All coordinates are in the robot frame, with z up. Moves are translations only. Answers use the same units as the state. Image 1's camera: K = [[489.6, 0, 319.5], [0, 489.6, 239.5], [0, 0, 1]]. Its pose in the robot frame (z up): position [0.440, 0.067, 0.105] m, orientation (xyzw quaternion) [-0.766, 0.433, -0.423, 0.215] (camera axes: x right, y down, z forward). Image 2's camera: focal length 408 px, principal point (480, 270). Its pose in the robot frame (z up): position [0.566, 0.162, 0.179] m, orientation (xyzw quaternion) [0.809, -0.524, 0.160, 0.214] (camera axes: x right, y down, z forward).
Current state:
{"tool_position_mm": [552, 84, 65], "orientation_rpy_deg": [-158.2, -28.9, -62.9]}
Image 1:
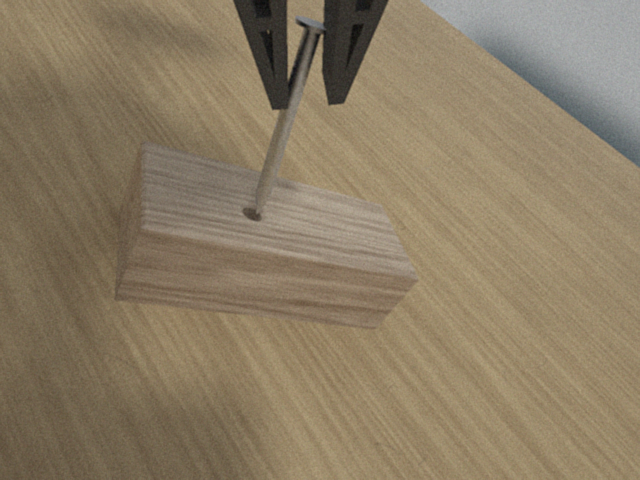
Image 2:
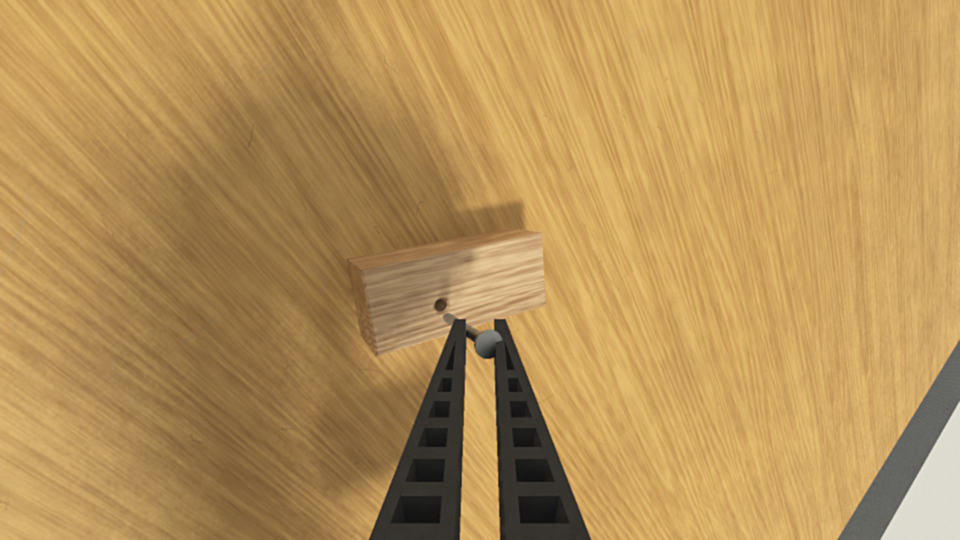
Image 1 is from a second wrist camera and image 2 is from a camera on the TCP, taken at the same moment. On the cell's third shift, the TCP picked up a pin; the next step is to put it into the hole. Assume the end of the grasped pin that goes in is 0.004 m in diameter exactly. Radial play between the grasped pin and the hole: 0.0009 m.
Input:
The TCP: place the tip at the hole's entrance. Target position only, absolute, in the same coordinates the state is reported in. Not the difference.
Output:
[555, 85, 62]

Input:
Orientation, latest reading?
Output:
[-158.2, -28.9, -62.9]

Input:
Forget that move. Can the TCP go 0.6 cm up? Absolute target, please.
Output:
[552, 84, 71]
